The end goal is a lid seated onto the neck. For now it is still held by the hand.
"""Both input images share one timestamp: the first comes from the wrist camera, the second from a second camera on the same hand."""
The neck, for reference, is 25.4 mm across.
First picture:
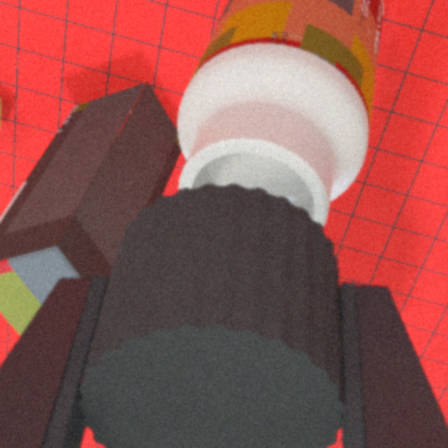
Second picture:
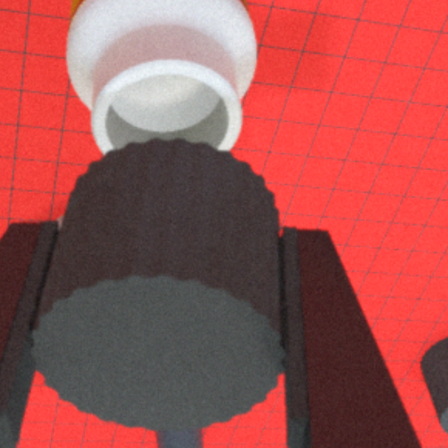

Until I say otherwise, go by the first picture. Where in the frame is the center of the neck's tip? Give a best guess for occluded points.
x=252, y=203
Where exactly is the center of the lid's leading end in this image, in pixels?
x=228, y=268
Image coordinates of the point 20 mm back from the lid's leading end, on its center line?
x=215, y=382
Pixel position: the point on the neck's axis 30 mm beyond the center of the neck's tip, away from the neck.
x=212, y=342
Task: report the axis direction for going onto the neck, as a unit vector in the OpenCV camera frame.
[0.14, -0.58, 0.81]
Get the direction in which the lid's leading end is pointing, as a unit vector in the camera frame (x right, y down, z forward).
[0.01, -0.59, 0.81]
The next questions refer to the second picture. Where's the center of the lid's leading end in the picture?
x=173, y=219
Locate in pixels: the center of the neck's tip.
x=167, y=124
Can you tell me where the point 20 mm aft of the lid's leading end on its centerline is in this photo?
x=161, y=329
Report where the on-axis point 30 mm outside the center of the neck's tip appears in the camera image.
x=177, y=260
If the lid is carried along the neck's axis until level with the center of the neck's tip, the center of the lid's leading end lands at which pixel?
x=168, y=139
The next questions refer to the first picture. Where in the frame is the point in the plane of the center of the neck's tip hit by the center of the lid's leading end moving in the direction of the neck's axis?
x=252, y=187
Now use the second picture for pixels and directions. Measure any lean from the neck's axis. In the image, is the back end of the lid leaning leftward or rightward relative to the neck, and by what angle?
Leftward, 7°
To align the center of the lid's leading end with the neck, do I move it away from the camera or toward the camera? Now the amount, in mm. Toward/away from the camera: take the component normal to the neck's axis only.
Toward, 3.2 mm
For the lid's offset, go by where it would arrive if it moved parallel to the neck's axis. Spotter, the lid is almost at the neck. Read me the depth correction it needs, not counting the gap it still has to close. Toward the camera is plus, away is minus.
+3.2 mm
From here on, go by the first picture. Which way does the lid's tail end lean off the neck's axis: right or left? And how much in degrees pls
Right, 7°
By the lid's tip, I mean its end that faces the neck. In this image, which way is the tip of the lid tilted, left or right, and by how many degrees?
Left, 7 degrees
